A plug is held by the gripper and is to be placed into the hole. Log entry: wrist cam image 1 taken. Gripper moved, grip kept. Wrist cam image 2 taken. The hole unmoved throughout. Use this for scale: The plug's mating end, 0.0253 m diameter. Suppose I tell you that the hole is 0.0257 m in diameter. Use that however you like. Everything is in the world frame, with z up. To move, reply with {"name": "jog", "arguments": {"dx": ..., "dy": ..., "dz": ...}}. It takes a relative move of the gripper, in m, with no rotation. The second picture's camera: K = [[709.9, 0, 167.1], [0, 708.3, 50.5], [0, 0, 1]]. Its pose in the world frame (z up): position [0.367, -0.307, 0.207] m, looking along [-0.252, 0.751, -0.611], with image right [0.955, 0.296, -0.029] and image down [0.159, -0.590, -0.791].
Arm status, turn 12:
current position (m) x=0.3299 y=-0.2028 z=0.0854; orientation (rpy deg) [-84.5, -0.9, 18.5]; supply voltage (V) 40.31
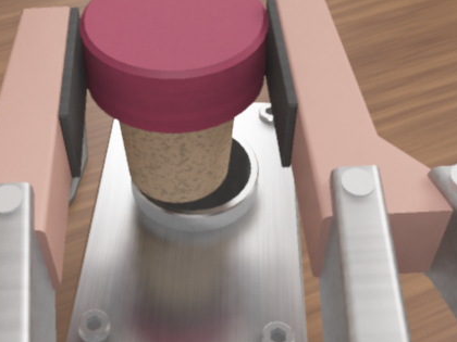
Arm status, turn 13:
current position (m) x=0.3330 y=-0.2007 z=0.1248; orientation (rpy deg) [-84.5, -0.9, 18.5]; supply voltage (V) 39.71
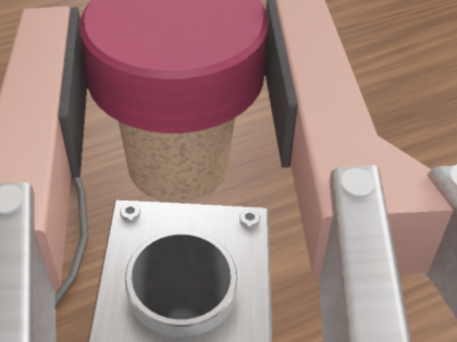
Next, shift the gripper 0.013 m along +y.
{"name": "jog", "arguments": {"dx": 0.0000, "dy": 0.0130, "dz": 0.0000}}

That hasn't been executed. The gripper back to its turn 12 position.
{"name": "jog", "arguments": {"dx": -0.0031, "dy": -0.0021, "dz": -0.0394}}
